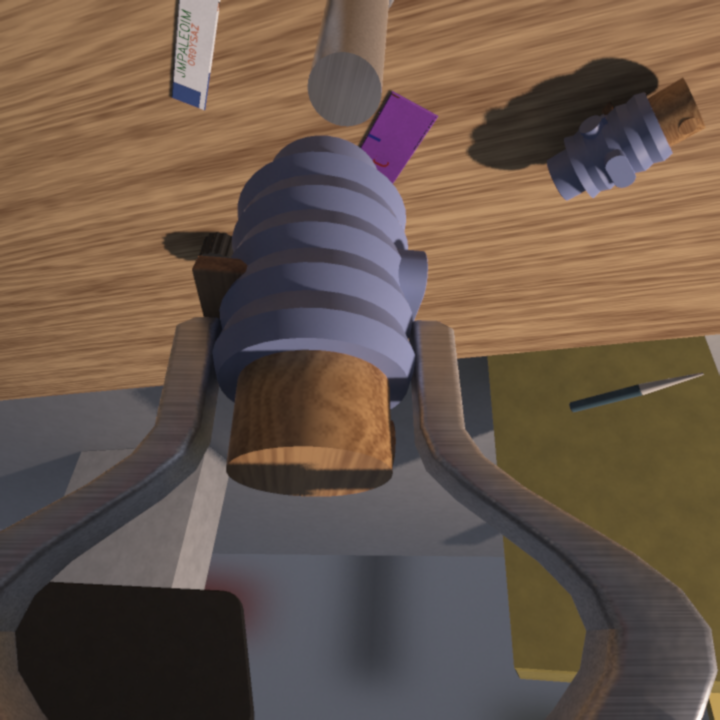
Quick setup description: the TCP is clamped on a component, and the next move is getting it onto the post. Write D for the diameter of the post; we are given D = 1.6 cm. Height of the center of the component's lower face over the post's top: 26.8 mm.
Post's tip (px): (344, 91)
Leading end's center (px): (324, 183)
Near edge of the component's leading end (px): (331, 135)
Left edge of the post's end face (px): (307, 83)
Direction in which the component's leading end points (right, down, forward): [0.00, -0.87, 0.50]
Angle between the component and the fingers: 0°
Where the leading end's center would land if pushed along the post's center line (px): (337, 104)

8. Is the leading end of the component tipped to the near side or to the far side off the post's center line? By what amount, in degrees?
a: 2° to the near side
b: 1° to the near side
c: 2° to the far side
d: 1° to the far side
a

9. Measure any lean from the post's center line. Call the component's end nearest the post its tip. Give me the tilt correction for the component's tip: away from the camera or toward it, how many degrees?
Away from the camera, 2°

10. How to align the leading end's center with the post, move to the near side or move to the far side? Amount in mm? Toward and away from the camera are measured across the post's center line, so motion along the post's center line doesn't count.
Near side, 3.2 mm

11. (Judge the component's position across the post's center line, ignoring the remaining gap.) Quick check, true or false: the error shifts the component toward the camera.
False

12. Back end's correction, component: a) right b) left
b

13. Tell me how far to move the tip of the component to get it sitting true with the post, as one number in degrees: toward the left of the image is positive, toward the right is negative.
-4°
